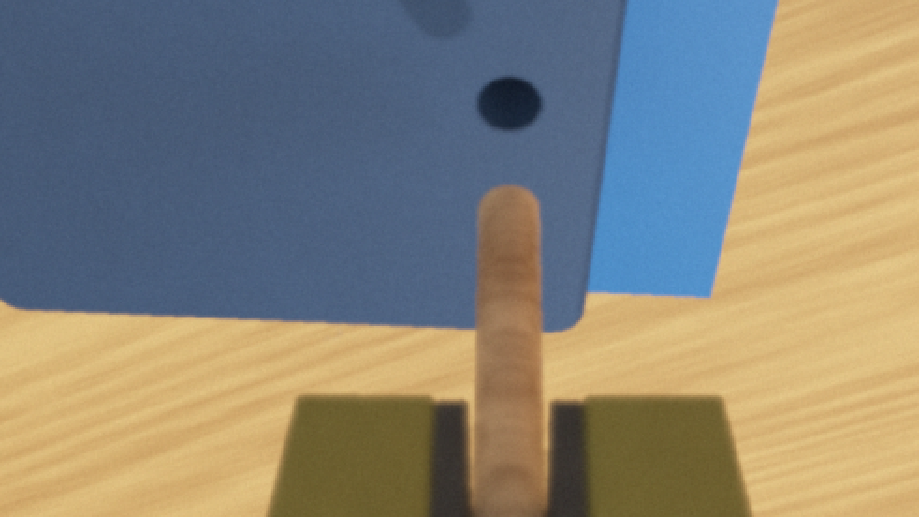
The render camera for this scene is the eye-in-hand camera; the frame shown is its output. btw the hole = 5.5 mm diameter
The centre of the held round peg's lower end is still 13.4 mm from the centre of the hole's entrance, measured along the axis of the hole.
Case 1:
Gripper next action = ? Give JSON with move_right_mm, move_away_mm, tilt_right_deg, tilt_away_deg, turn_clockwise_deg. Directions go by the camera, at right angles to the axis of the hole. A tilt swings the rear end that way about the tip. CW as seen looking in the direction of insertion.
{"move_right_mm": 0.0, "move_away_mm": 0.0, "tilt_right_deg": 0, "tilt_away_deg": 0, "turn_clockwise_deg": 0}
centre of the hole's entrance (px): (509, 105)
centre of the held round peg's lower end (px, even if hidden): (508, 205)
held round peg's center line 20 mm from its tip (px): (508, 390)
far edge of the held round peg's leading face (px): (508, 225)
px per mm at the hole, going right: 11.7
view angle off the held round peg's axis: 40°
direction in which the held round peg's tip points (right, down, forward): [0.01, -0.76, 0.65]
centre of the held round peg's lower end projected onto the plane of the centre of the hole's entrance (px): (509, 105)
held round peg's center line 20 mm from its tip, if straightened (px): (508, 389)
